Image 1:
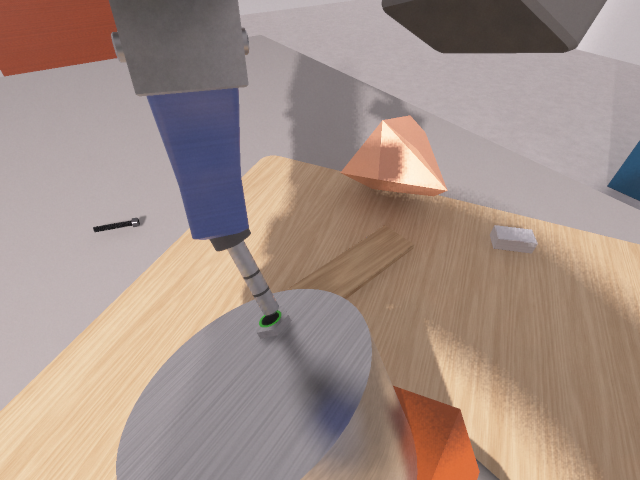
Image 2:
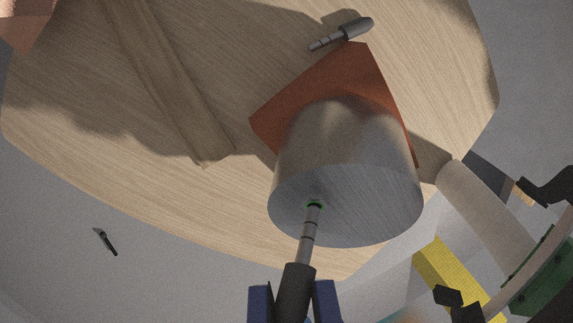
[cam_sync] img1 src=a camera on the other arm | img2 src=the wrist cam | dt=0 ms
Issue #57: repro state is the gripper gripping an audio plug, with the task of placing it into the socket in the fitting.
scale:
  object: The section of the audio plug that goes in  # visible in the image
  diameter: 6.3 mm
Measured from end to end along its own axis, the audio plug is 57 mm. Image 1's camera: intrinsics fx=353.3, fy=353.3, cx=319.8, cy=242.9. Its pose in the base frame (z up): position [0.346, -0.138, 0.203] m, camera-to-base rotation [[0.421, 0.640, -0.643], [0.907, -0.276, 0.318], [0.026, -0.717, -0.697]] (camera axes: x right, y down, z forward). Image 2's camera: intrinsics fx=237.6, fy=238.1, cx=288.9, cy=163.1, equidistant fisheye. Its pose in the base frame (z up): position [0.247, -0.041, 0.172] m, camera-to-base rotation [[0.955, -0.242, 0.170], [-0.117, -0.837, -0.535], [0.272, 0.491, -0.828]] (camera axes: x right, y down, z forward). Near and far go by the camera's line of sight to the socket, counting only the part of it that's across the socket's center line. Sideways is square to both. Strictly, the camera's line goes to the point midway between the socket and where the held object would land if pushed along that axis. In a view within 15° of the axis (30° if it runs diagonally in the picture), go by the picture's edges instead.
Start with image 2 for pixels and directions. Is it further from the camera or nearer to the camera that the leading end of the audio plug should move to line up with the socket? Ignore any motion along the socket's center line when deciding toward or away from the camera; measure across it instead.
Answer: further
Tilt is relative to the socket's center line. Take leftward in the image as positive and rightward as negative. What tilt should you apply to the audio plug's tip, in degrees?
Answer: 6°
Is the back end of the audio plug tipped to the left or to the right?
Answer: left
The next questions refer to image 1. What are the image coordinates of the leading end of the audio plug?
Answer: [272, 311]
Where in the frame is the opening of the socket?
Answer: [270, 318]
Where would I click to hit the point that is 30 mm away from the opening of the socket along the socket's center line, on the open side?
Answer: [232, 251]
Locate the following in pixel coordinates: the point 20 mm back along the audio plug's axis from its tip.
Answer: [247, 266]
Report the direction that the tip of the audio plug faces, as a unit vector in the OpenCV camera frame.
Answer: [0.39, 0.86, 0.32]
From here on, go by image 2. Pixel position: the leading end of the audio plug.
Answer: [314, 208]
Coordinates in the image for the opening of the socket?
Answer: [314, 206]
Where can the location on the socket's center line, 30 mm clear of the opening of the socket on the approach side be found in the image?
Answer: [309, 265]
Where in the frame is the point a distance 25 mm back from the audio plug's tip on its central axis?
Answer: [303, 257]
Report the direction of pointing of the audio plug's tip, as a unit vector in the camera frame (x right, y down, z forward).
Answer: [0.23, -0.72, 0.66]
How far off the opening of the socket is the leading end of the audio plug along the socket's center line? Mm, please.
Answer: 2 mm
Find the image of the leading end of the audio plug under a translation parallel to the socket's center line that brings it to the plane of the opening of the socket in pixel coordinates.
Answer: [314, 204]
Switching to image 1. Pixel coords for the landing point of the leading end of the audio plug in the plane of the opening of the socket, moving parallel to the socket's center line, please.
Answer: [274, 316]
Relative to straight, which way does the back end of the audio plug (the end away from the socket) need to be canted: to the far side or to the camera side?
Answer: Camera side
